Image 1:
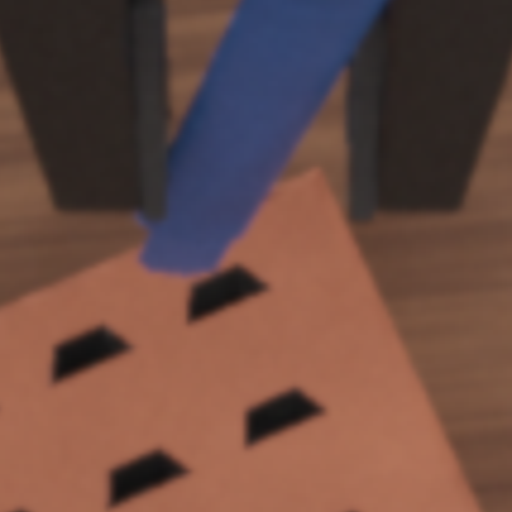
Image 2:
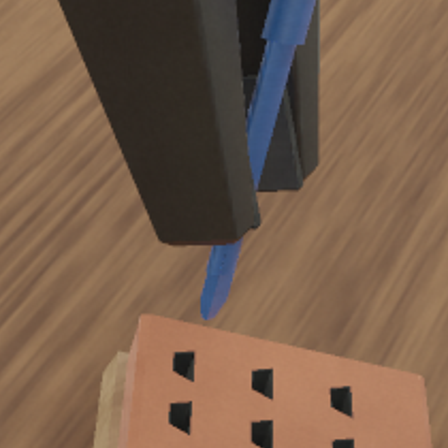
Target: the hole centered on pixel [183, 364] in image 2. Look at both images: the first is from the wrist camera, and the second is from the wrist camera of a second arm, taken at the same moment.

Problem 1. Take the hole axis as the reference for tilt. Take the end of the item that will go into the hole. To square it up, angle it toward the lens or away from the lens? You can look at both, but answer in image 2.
Away from the lens

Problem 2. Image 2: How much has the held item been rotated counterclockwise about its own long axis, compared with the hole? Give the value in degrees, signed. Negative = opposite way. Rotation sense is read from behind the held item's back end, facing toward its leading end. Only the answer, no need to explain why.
-24

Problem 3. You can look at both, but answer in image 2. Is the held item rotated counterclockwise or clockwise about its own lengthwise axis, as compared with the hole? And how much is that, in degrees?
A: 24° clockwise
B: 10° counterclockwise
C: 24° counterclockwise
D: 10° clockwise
A

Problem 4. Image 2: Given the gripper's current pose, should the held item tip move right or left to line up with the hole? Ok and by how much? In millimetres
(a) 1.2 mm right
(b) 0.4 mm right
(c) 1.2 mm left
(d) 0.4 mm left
c

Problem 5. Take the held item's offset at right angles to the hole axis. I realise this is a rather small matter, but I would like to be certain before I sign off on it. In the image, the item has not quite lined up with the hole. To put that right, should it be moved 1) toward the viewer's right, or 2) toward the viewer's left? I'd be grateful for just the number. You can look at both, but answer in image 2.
2

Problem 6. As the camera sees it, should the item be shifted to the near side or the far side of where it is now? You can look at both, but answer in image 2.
the far side

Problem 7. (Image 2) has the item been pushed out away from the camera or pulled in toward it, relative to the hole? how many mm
pulled in toward the camera, 4.6 mm
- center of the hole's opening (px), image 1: (221, 290)
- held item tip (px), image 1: (168, 268)
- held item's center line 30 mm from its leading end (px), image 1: (286, 48)
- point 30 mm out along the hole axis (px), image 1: (213, 142)
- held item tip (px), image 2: (207, 317)
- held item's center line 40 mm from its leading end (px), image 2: (283, 38)
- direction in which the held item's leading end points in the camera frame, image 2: [-0.19, 0.93, 0.33]
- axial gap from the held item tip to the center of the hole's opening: 12.0 mm
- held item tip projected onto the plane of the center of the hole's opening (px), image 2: (186, 383)
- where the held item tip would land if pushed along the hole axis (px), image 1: (174, 318)

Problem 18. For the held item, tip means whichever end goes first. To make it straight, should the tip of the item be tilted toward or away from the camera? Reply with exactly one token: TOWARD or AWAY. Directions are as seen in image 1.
AWAY
